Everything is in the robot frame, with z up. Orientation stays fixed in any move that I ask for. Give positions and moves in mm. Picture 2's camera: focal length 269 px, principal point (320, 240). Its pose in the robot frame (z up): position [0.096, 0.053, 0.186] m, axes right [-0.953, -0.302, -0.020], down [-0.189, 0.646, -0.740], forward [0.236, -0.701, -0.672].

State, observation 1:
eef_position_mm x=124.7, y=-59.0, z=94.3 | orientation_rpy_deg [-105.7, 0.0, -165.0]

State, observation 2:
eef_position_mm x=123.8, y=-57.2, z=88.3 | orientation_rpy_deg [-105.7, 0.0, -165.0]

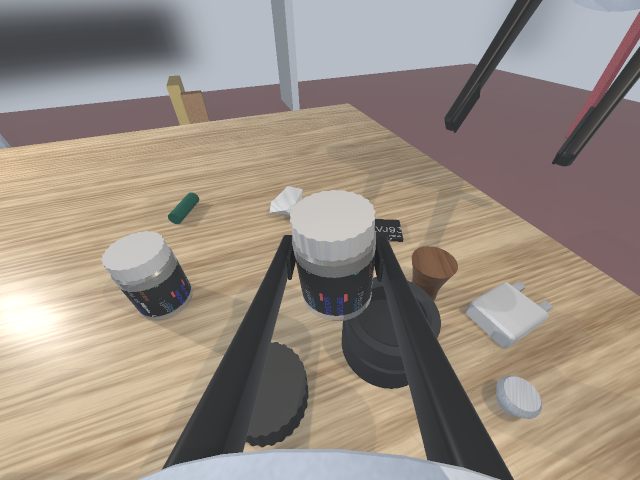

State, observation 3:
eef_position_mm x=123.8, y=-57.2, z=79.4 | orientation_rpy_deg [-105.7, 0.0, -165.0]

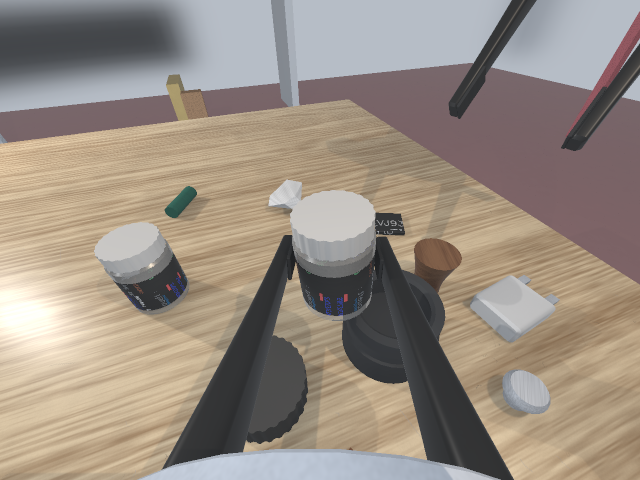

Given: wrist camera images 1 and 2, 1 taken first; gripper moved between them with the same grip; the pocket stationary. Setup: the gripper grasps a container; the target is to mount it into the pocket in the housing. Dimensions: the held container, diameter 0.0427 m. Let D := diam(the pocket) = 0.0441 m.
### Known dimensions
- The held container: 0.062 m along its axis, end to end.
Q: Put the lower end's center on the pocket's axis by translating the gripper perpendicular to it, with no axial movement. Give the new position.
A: x=88.0, y=-62.7, z=79.4

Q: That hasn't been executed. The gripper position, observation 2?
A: x=123.8, y=-57.2, z=88.3

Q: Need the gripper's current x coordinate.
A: 123.8
